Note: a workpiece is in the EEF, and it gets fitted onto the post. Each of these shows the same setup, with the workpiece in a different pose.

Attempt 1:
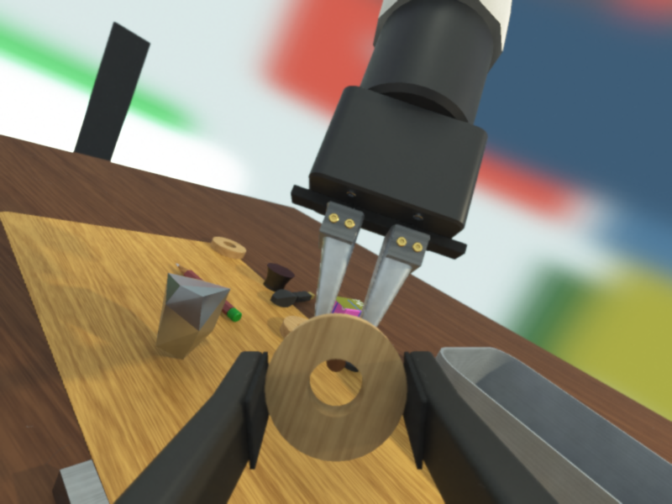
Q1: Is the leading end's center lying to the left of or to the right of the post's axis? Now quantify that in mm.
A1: 0.0 mm
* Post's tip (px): [336, 362]

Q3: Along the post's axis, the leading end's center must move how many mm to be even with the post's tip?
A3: Unclear when looking along the axis: about 2 to 17 mm. A look from the side would help.

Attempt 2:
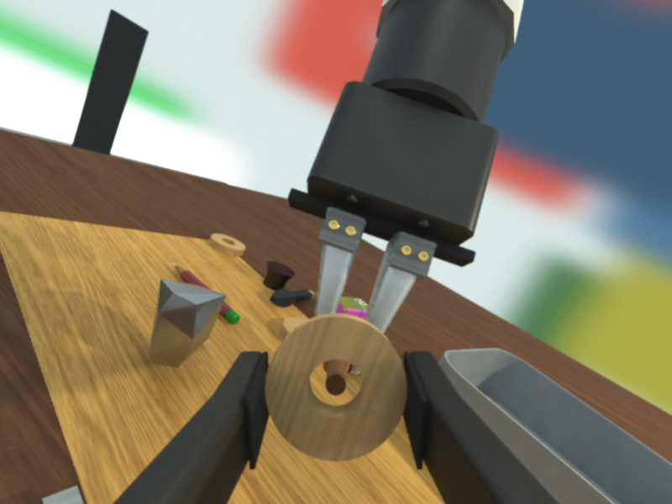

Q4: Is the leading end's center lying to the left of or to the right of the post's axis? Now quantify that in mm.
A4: 0.0 mm
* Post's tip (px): [335, 384]
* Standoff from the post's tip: 1.6 mm

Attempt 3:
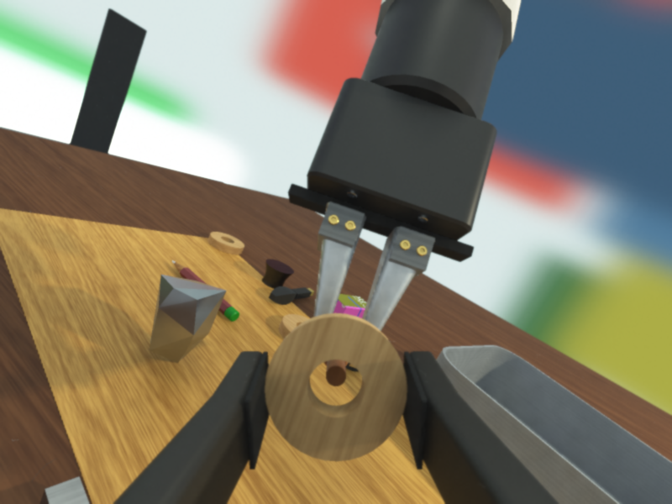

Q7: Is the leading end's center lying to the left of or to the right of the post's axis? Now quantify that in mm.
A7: 0.0 mm
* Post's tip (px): [336, 376]
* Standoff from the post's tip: 3.2 mm

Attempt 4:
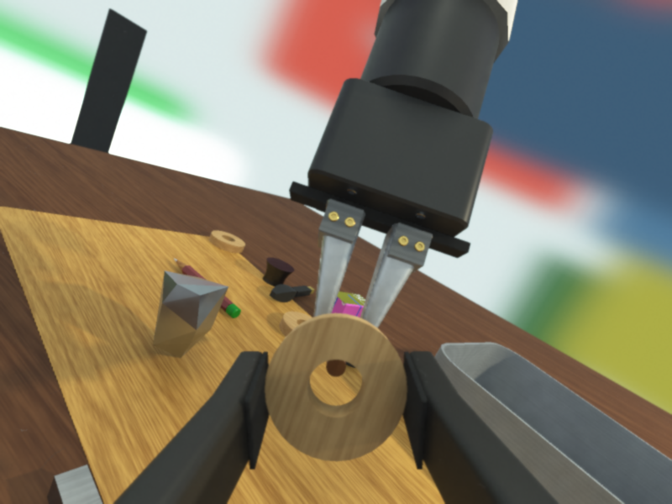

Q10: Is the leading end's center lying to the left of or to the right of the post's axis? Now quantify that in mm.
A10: 0.0 mm
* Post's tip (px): [336, 366]
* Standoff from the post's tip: 7.3 mm
